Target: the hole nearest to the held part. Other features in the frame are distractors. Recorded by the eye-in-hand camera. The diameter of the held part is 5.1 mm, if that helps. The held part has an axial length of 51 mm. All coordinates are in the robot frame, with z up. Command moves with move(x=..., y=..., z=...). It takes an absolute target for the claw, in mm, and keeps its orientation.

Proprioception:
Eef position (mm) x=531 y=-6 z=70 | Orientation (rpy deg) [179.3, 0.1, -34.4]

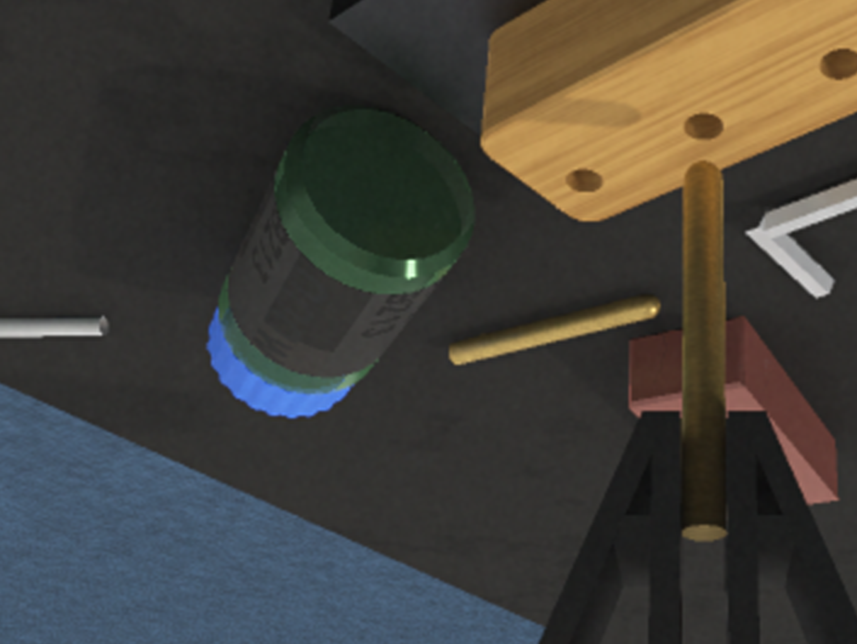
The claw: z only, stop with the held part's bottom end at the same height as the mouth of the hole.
move(x=531, y=-6, z=63)
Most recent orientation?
[179.3, 0.1, -34.4]
